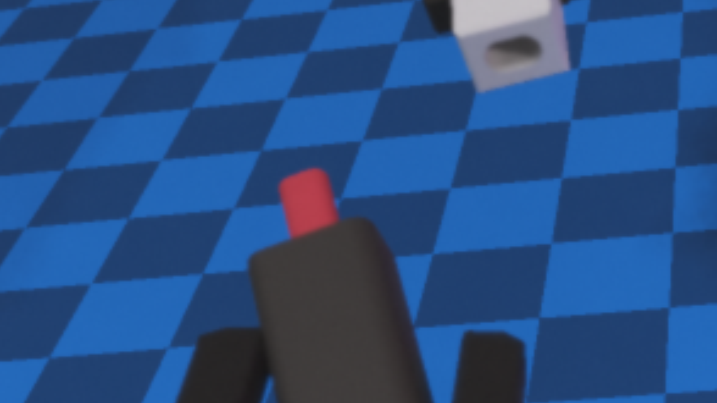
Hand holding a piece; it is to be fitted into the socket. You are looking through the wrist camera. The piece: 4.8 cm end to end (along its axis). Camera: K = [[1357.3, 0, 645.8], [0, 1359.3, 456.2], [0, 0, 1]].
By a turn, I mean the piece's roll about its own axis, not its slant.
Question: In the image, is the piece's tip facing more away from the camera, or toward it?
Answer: Away
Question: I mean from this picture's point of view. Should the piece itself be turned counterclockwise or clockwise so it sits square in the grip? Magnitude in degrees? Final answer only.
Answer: Clockwise, 10°
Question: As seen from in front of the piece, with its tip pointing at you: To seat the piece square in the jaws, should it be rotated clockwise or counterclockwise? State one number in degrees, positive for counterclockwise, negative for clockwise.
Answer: 10
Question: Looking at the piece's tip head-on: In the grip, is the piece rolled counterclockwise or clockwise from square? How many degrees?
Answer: Clockwise, 10°
